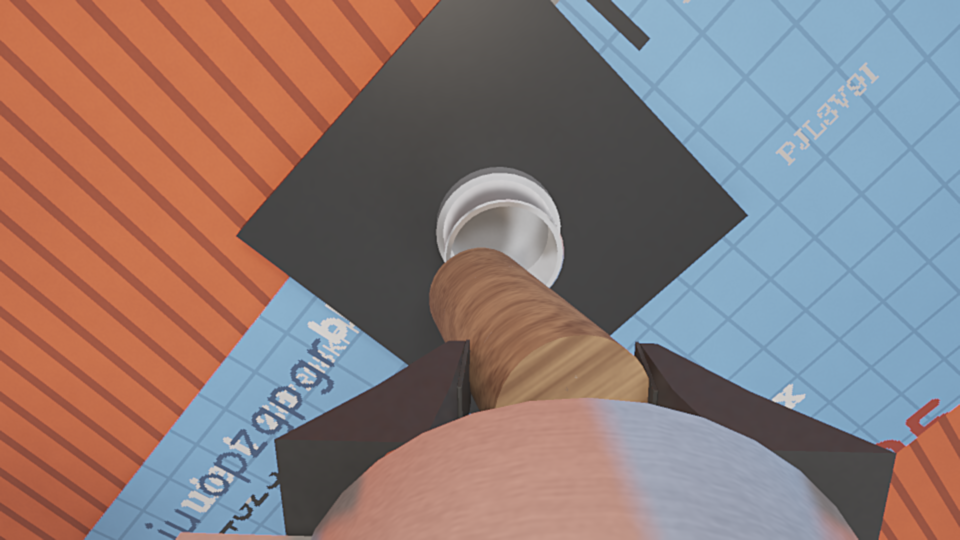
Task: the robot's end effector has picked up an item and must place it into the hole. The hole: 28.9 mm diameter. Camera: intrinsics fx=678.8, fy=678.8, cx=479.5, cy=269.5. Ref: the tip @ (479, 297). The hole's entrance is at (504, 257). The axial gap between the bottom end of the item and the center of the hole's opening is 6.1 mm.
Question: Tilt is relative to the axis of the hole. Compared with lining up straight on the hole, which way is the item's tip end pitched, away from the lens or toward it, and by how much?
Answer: Away from the lens, 10.3°
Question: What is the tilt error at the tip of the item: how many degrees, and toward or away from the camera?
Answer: 10.3° away from the camera
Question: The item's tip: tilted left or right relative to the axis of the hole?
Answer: Left
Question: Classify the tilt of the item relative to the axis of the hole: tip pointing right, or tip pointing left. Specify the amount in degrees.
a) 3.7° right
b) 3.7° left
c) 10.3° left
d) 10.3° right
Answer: c
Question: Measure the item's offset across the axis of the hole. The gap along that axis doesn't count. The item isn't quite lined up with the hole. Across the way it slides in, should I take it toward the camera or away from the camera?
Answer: toward
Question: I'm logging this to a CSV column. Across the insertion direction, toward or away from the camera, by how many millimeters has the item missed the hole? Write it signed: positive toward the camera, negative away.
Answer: -7.4
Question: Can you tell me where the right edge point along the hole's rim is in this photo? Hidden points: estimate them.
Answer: (557, 247)
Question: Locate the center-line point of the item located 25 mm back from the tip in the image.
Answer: (501, 324)
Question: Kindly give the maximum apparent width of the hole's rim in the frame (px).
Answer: 107
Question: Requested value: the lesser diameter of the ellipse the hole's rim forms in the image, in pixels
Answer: 97
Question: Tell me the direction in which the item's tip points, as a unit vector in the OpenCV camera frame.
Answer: [-0.21, -0.22, 0.95]
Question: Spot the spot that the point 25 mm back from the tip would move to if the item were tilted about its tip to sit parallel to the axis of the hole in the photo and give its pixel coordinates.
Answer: (486, 346)
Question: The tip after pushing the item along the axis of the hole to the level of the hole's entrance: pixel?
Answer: (478, 287)
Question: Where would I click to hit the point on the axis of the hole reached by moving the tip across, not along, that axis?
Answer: (506, 266)
